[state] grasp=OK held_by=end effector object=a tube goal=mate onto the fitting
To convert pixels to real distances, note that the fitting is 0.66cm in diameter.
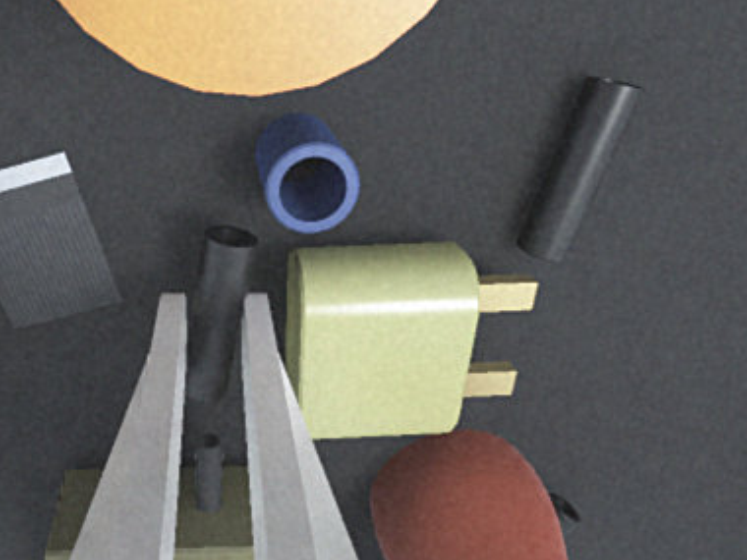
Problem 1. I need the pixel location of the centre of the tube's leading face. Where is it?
(203, 387)
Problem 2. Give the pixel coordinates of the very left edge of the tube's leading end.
(179, 384)
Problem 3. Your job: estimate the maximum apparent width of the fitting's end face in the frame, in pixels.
23 px
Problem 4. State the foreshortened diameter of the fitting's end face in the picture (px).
15 px
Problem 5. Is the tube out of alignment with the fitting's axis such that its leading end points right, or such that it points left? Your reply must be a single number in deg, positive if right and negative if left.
-8
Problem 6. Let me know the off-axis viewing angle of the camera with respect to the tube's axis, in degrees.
54 deg
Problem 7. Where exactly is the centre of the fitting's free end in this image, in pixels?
(209, 441)
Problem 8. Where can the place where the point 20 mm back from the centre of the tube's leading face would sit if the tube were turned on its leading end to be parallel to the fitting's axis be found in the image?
(203, 305)
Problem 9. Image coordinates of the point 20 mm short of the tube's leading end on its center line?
(218, 306)
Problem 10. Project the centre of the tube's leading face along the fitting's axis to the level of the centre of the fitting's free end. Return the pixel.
(203, 442)
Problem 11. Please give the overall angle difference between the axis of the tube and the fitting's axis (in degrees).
8 deg
